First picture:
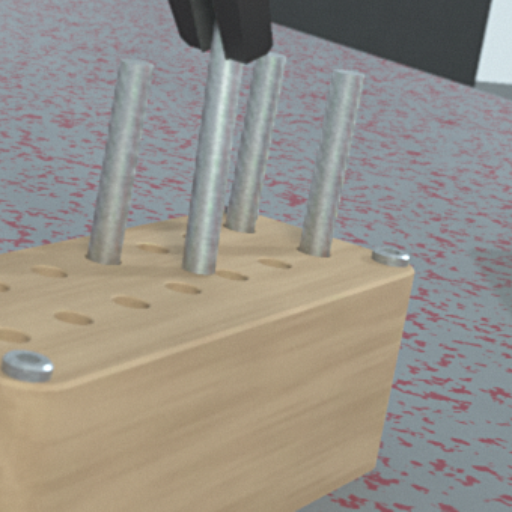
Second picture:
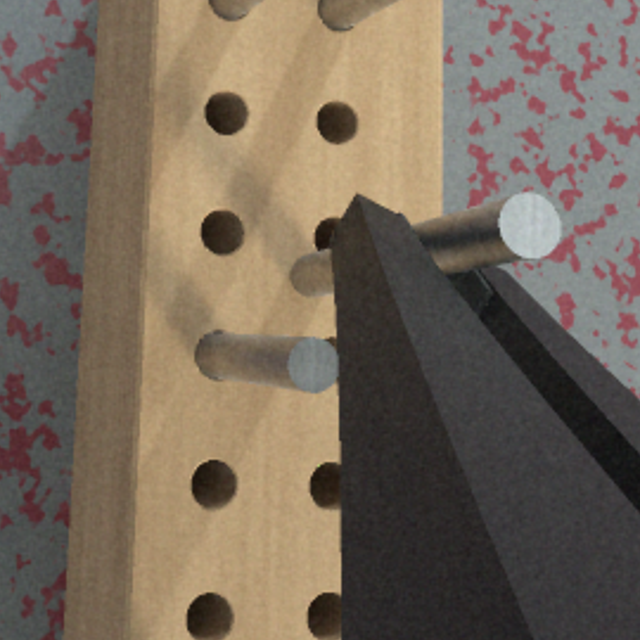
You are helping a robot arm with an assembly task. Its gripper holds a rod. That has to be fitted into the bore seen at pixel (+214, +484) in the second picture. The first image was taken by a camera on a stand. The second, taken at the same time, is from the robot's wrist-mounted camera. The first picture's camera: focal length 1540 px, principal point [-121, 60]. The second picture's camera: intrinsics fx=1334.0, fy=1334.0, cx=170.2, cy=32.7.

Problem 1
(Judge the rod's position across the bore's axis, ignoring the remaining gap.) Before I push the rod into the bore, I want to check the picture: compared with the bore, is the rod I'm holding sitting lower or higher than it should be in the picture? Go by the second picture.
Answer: higher

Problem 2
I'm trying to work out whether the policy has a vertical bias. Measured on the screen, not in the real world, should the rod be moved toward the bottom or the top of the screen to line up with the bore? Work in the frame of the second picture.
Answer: Bottom

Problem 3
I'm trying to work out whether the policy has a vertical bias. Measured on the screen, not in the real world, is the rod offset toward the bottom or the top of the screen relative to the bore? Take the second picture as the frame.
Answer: Top

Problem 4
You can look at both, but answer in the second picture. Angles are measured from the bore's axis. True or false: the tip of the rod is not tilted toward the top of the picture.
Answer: True

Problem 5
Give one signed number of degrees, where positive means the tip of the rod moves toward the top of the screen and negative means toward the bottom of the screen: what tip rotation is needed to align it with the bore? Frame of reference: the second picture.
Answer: 2

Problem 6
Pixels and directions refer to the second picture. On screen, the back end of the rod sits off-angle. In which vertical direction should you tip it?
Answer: Down

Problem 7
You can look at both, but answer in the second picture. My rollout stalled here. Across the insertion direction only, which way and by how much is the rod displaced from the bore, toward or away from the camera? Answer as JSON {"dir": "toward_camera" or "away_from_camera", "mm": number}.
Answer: {"dir": "away_from_camera", "mm": 10.0}

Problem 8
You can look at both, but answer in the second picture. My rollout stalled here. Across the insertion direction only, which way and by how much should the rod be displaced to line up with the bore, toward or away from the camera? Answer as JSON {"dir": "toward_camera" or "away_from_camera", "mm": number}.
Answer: {"dir": "toward_camera", "mm": 10.0}

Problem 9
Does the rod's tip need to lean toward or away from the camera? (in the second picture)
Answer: It needs to lean toward the camera.

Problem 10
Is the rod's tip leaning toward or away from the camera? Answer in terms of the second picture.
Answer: It's leaning away from the camera.

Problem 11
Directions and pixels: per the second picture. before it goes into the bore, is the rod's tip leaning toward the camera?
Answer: no
